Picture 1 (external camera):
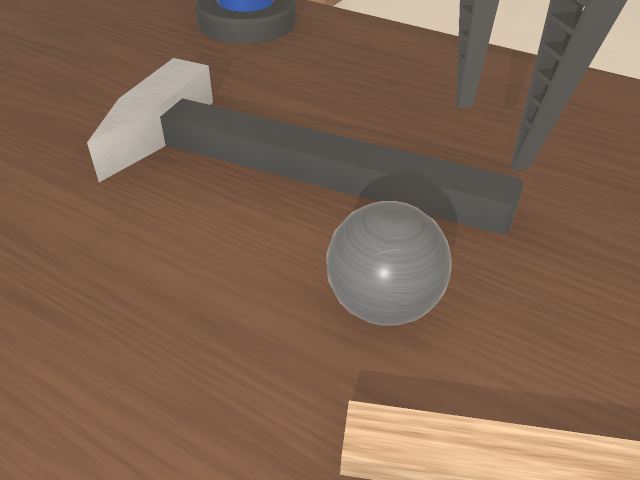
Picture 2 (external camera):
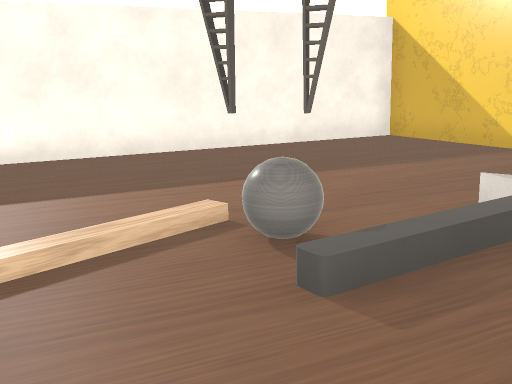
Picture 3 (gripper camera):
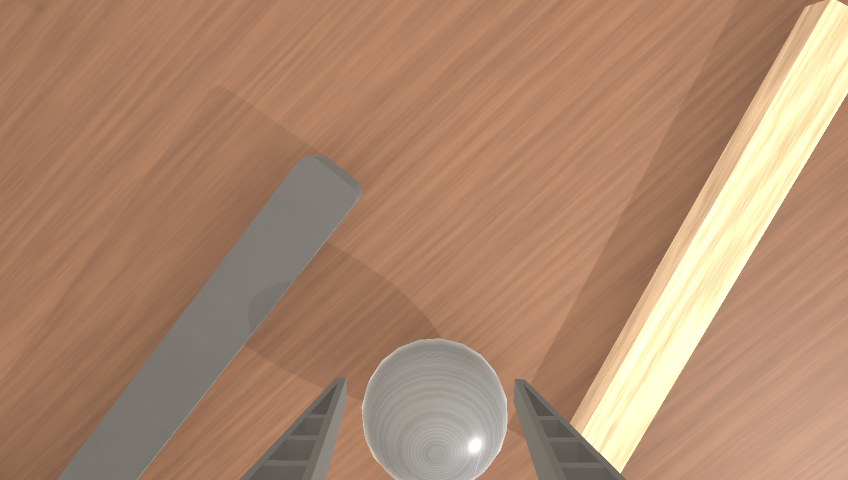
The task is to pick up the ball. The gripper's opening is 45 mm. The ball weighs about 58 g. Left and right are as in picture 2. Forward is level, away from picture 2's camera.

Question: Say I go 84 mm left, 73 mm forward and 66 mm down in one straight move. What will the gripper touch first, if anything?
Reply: Nothing
